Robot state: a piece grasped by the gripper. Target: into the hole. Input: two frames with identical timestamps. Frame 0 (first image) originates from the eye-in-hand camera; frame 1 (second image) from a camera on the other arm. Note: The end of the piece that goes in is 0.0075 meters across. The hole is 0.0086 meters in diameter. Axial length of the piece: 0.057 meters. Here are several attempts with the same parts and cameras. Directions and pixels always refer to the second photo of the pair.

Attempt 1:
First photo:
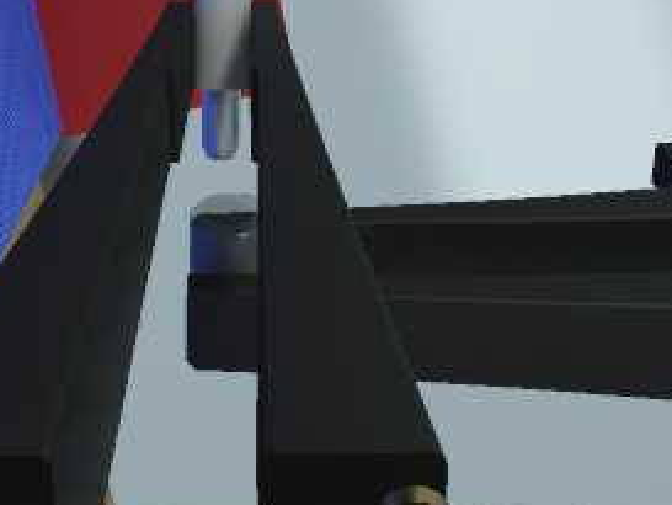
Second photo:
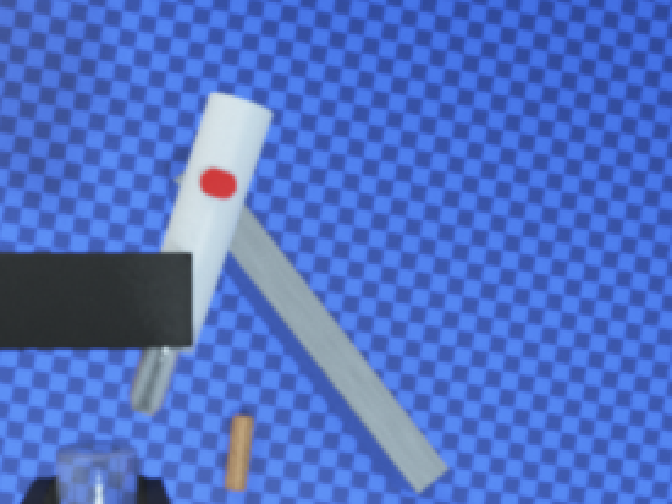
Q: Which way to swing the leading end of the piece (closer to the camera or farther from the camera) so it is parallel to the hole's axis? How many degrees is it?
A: 3 deg closer
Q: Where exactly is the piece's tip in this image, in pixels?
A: [142, 411]

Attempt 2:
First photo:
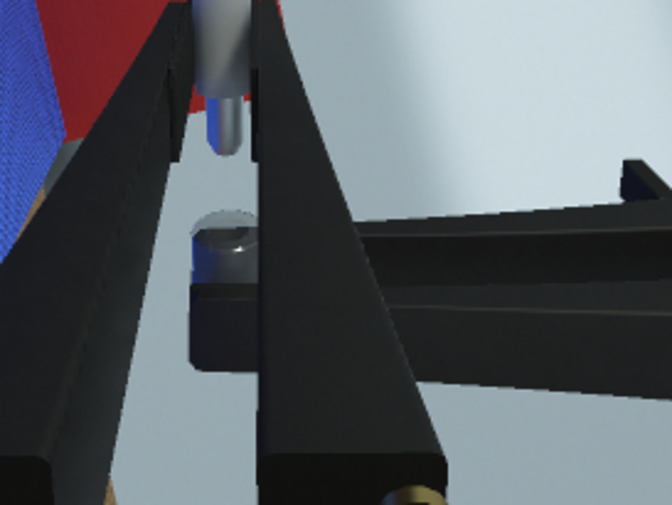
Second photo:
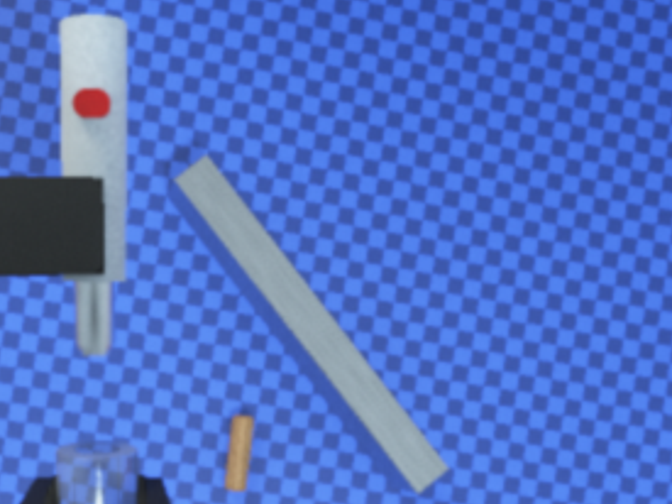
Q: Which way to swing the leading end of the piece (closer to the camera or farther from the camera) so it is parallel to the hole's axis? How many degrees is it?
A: 0 deg
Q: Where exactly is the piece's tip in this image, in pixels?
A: [94, 354]

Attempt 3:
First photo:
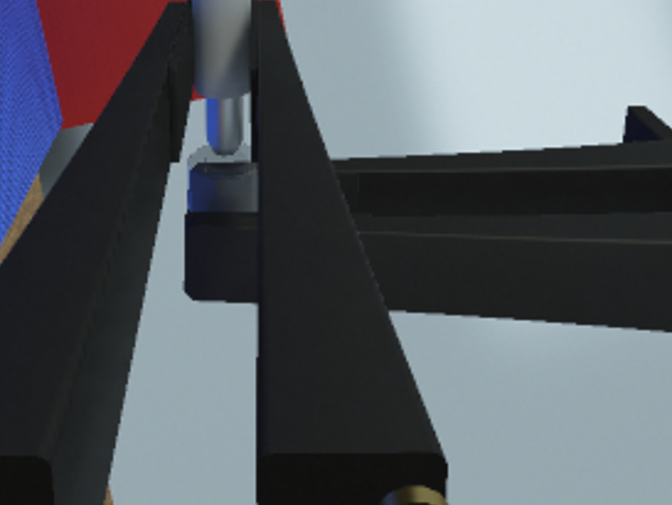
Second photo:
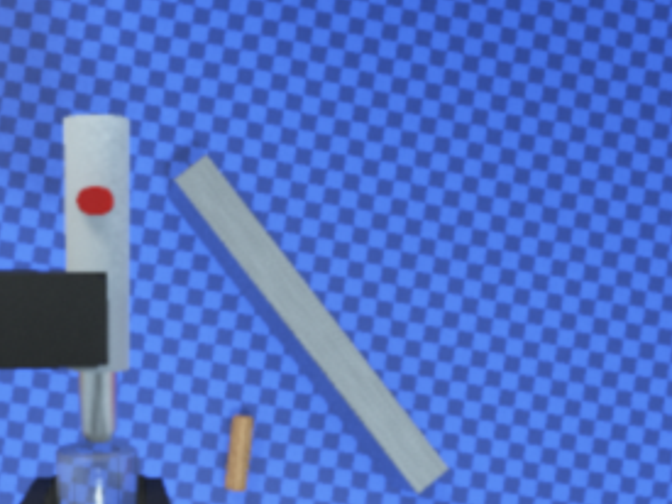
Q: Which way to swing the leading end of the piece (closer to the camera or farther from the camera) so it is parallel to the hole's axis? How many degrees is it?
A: 0 deg
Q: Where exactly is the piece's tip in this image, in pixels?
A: [98, 439]

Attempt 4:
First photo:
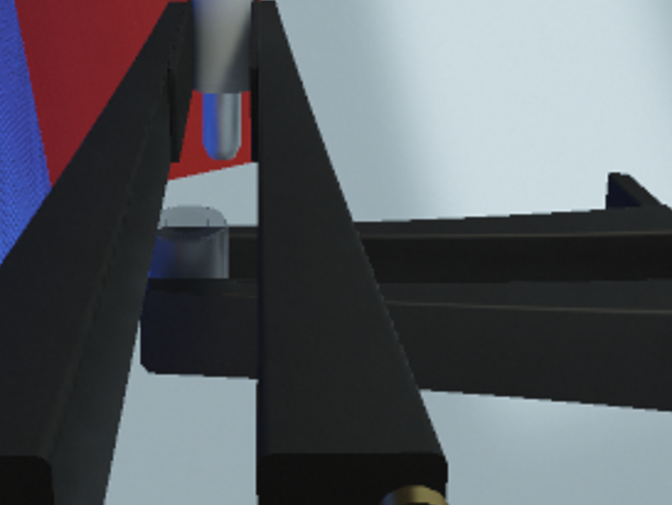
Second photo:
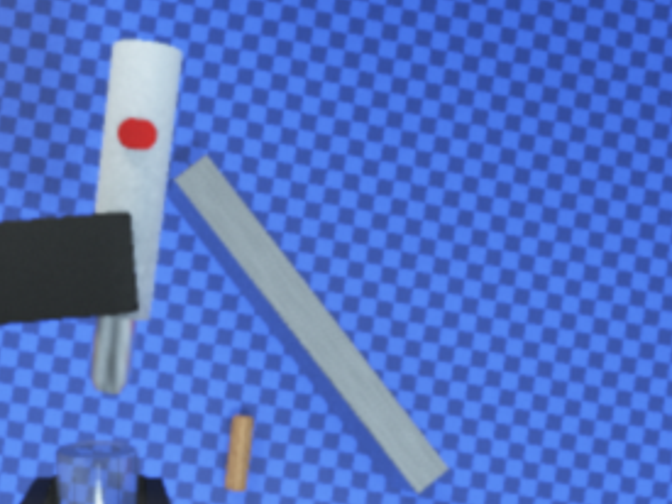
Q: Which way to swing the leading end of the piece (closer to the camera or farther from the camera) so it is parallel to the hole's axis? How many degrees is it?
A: 1 deg closer
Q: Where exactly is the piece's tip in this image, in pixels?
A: [108, 390]

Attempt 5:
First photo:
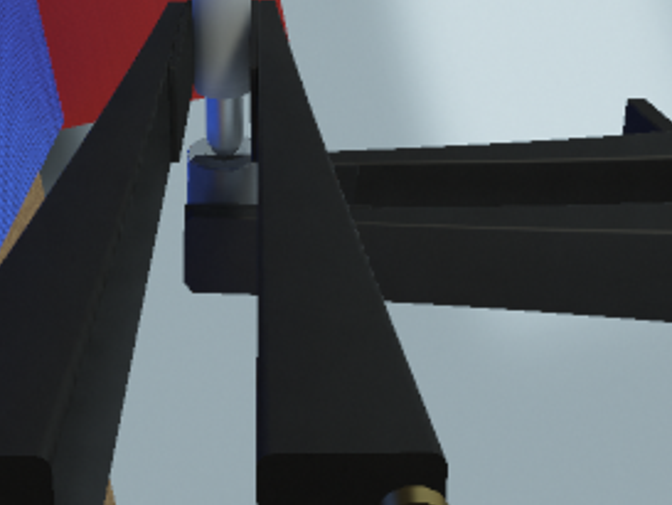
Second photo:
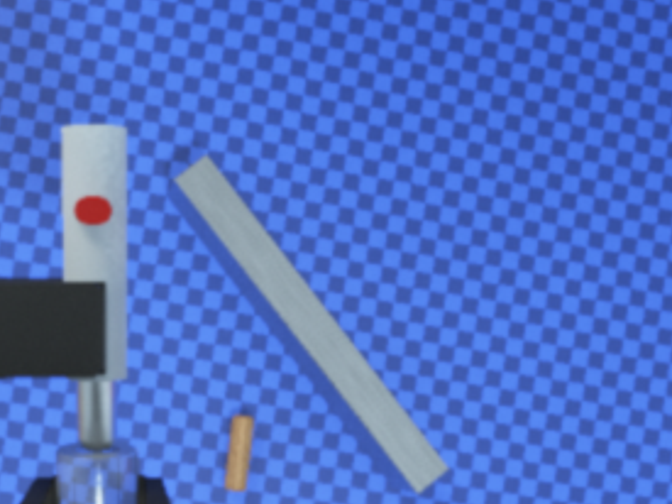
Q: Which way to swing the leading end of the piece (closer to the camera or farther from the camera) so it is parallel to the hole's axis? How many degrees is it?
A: 0 deg
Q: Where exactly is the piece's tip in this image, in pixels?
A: [96, 448]
